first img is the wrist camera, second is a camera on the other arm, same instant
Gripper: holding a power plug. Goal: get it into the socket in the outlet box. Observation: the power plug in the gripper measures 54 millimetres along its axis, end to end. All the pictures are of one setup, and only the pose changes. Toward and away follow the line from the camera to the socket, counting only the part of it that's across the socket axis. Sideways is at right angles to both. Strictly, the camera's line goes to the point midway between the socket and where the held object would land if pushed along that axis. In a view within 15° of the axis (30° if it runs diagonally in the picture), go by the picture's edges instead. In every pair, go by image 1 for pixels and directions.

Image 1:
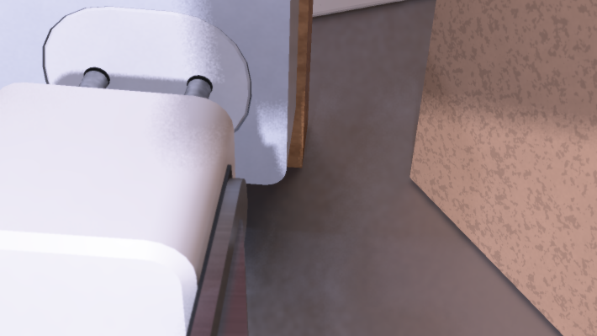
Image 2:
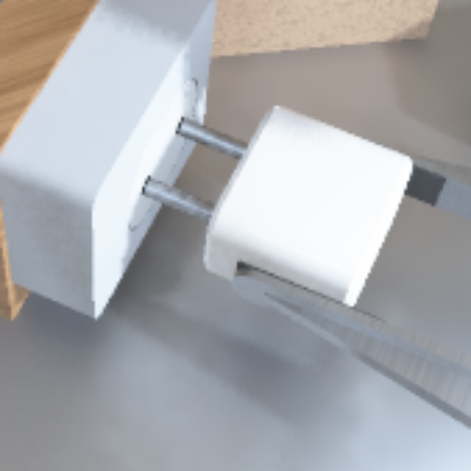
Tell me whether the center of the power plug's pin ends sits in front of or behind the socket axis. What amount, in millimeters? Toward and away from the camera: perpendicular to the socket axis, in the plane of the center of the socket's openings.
0 mm
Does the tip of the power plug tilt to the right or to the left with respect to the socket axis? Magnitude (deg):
0°
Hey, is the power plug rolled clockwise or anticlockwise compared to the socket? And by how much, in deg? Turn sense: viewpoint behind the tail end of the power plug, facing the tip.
0°
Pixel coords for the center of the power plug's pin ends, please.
(148, 83)
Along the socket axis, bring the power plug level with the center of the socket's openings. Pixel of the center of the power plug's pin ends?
(148, 82)

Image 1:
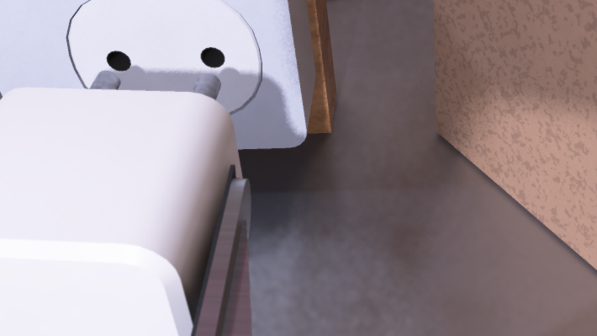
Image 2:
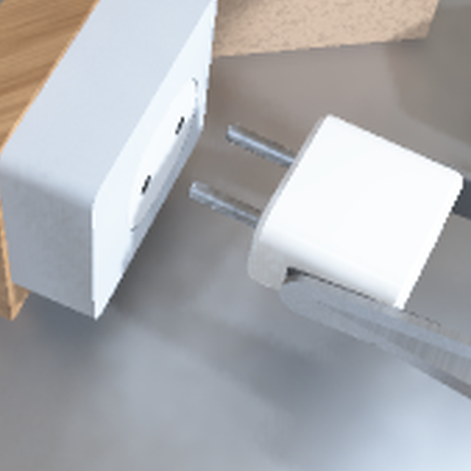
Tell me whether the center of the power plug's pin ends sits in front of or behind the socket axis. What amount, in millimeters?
In front, 3 mm
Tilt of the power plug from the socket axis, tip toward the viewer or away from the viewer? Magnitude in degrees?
Toward, 2°
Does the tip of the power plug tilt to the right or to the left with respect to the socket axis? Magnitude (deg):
Right, 2°
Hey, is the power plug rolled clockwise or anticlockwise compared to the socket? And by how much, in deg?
Clockwise, 2°
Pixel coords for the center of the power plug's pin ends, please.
(159, 79)
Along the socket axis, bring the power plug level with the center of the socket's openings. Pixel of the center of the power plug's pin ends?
(173, 48)

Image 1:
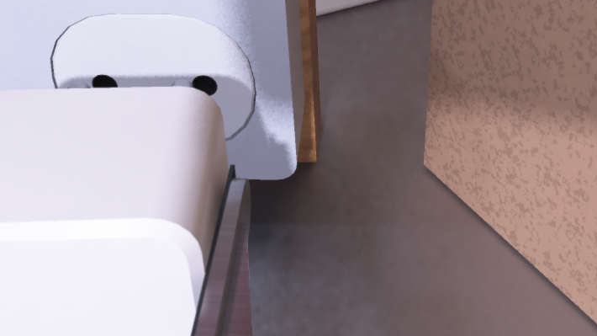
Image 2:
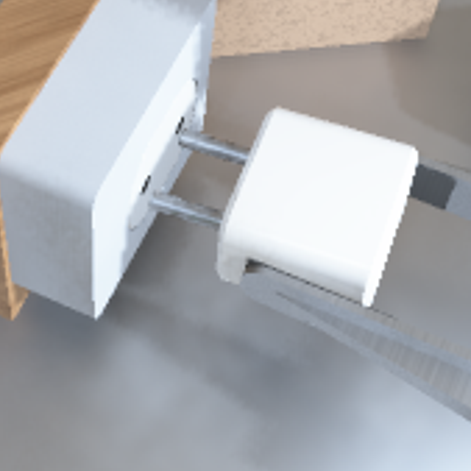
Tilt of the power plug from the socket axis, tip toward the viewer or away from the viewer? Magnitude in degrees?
Away, 4°
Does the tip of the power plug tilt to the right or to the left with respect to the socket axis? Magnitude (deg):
Left, 3°
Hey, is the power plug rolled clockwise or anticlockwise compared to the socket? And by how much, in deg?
Clockwise, 1°
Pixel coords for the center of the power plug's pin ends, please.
(132, 88)
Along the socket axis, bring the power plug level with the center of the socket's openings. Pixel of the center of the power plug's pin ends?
(135, 81)

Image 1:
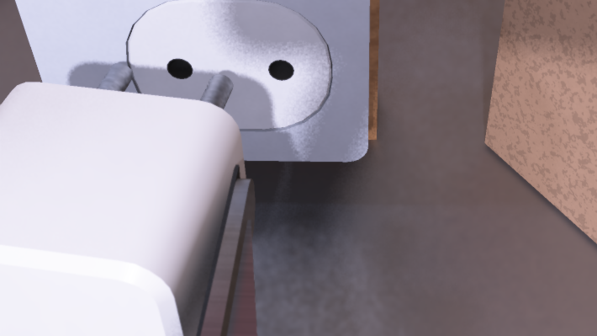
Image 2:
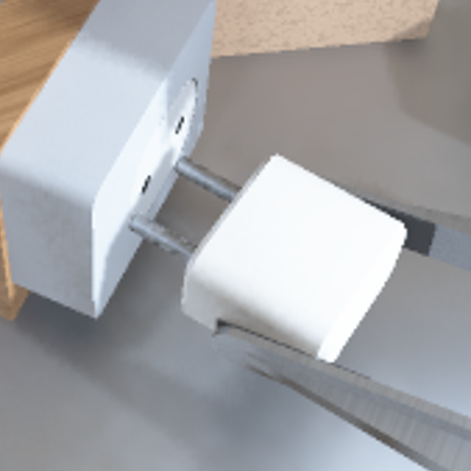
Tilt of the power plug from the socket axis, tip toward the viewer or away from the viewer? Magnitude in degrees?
Toward, 3°
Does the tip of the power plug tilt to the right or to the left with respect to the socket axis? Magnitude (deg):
Right, 8°
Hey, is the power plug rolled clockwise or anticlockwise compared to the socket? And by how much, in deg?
Clockwise, 1°
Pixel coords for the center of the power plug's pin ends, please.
(172, 76)
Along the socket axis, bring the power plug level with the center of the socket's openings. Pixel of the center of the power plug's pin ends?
(175, 66)

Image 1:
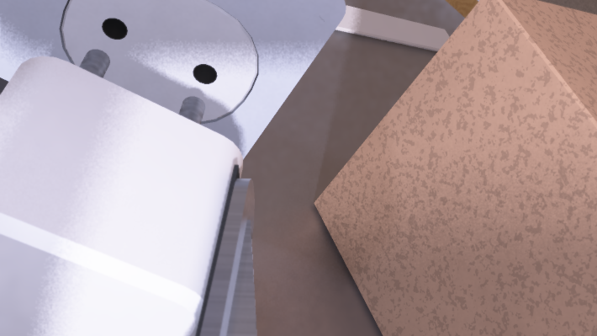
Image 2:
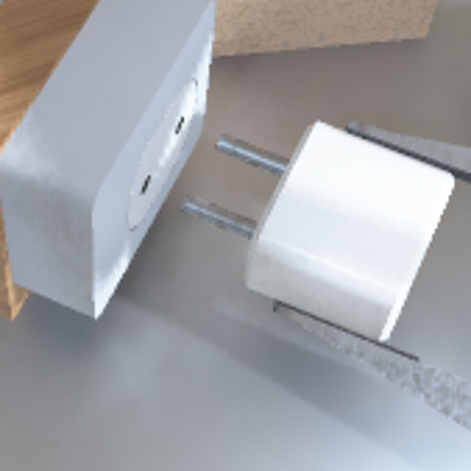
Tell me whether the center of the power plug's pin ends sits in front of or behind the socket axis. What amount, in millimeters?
0 mm
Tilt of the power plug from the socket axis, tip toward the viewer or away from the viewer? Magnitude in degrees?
0°
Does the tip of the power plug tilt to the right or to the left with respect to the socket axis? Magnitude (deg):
0°
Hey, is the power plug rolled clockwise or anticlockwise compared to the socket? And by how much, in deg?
0°
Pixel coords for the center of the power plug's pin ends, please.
(147, 81)
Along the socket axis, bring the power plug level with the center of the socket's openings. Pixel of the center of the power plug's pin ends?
(159, 52)
